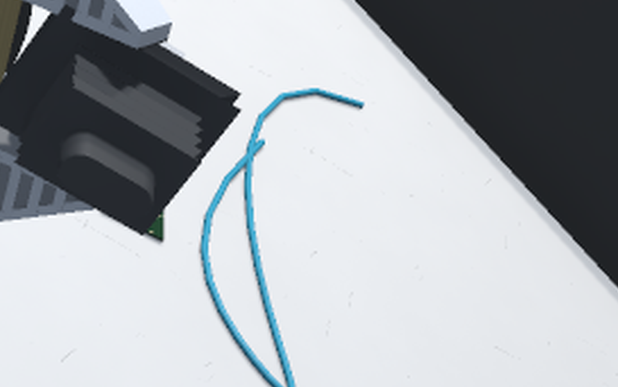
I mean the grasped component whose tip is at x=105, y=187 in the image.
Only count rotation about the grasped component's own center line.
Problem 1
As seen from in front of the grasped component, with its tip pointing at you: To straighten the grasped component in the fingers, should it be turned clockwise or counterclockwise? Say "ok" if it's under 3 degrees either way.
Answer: counterclockwise
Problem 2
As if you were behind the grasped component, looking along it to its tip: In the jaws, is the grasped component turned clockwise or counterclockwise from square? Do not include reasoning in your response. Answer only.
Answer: counterclockwise
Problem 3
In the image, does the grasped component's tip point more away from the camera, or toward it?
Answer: toward
